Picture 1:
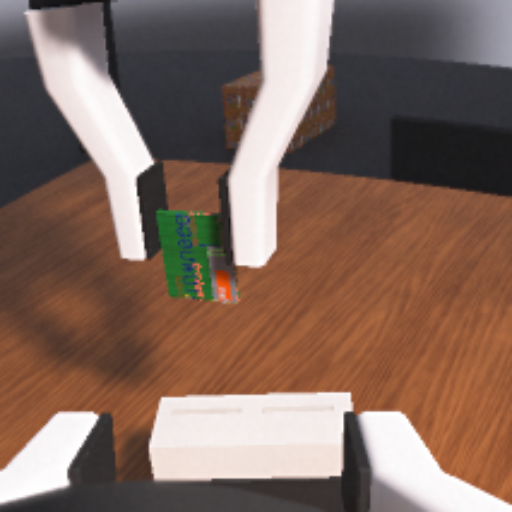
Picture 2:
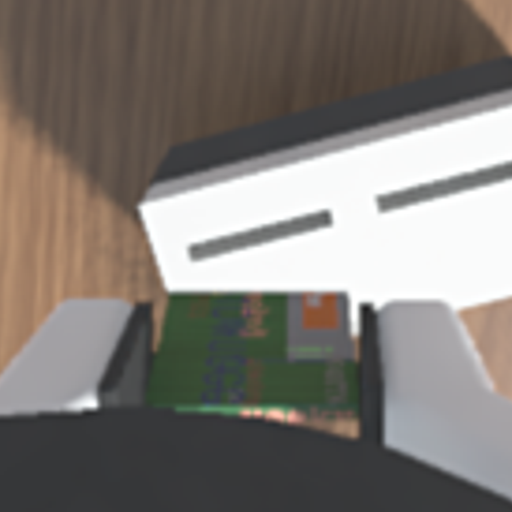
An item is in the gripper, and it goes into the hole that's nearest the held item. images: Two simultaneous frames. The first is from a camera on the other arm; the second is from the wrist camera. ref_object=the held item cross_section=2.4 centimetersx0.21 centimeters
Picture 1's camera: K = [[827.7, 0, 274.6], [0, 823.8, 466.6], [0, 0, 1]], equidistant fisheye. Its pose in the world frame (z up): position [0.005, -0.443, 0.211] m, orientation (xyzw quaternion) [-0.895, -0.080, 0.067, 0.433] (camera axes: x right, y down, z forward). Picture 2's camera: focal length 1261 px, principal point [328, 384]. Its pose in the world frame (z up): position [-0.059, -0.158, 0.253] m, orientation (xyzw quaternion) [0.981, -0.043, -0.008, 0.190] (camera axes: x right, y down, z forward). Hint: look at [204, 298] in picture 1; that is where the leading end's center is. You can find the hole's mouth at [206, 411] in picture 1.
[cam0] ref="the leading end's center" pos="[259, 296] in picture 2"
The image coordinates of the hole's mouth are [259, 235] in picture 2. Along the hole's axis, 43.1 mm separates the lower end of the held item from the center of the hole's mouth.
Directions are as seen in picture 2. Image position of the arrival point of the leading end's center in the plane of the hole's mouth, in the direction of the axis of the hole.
[273, 215]
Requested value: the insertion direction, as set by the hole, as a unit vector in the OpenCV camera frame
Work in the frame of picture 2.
[0.00, -0.37, 0.93]
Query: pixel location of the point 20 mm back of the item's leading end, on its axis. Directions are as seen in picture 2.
[255, 364]
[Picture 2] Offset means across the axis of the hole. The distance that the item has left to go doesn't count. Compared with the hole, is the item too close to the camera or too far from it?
Too close
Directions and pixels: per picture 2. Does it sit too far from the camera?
No.
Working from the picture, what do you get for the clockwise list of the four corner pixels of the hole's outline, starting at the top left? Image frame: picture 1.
[171, 409], [242, 407], [241, 412], [170, 414]
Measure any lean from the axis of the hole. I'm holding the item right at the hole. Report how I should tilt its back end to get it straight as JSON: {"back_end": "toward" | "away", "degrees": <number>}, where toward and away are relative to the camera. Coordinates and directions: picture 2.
{"back_end": "toward", "degrees": 6}
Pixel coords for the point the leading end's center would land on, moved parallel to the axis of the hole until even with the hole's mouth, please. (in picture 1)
[215, 406]
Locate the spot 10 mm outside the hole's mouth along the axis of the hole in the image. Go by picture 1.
[203, 387]
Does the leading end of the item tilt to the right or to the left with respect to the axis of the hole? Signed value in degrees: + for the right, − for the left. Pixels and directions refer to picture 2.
-2
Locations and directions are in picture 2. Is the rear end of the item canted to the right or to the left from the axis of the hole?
right
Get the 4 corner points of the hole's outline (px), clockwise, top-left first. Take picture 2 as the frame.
[184, 245], [330, 207], [335, 226], [190, 264]
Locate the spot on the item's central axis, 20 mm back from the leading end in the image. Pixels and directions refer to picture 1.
[197, 246]
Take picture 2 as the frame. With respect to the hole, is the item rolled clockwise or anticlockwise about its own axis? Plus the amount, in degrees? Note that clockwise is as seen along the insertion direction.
clockwise, 15°
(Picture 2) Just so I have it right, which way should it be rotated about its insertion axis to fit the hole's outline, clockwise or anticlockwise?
Anticlockwise
